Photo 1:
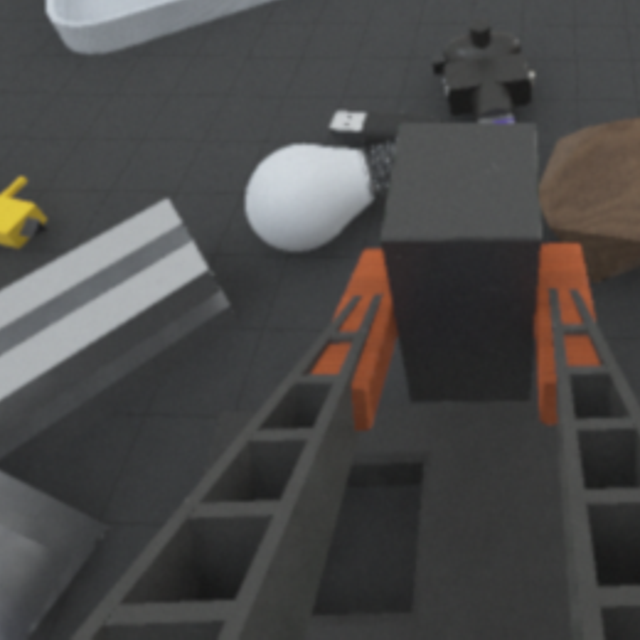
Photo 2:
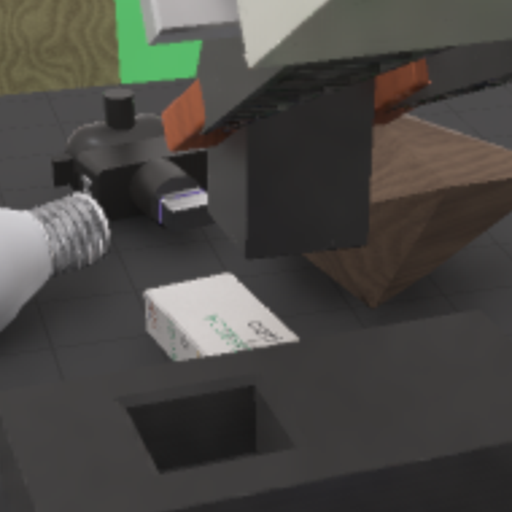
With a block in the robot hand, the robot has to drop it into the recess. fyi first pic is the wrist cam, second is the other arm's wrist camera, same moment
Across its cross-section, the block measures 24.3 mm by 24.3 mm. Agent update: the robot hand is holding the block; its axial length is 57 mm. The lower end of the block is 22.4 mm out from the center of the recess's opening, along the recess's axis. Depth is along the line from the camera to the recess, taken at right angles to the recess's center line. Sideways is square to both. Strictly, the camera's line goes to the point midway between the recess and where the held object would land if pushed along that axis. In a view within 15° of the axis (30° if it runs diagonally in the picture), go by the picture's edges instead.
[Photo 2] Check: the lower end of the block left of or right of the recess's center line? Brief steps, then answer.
Tip at (286, 230), recess at (209, 420)
Gap along the axis ≈ 22.4 mm
Pushed straight in, it lands at (288, 332)
Its miss has a component of 80.5 px right
Scale that way ≈ 5.21 px/mm
Offset = 80.5 / 5.21 = 15.5 mm
So: Right
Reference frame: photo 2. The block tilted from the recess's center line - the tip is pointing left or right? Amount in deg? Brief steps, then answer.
Tip at (286, 230)
20 mm back along its center line: (288, 130)
If it were straight, that would be at (285, 131)
The difference has a component of 3.6 px right
At about 5.33 px/mm, that's 3.6 / 5.33 = 0.7 mm
Its back end leans asin(0.7 / 20) = 2° that way, so its tip points left
So: Left, 2 degrees
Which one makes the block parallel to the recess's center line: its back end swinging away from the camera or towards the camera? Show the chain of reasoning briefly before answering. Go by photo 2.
If it were straight, the block would be seen about 66° from end-on
It's seen about 68° from end-on
Its back end leans 68 - 66 = 2° away from the camera, so its tip points towards the camera
So: Towards
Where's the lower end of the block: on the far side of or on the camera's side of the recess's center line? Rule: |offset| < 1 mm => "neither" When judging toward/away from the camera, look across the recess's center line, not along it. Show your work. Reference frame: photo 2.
Photo 2: tip at (286, 230), recess at (209, 420)
Photo 1: tip at (472, 342), recess at (356, 531)
Let g be the gap along the axis, d the offset away from photo 2's camera, and s the offset to the right in photo 2
s ≈ 15.4 mm
In photo 2 it looks 36.3 mm out along the axis: 0.86 g + 0.51 d - 0.02 s = 36.3
In photo 1 it looks 37.0 mm across the axis (right is positive): 0.87 d + 0.5 s = 37.0
Solving: g = 22.6 mm, d = 33.7 mm
So: Far side
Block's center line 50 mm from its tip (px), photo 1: (466, 200)
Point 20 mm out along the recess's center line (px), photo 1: (336, 501)
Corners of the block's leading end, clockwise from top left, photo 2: (208, 214), (323, 202), (367, 247), (245, 261)
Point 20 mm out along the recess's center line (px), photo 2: (205, 323)
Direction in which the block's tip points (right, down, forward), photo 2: [-0.04, 0.87, 0.50]
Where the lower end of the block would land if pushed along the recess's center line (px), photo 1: (478, 386)
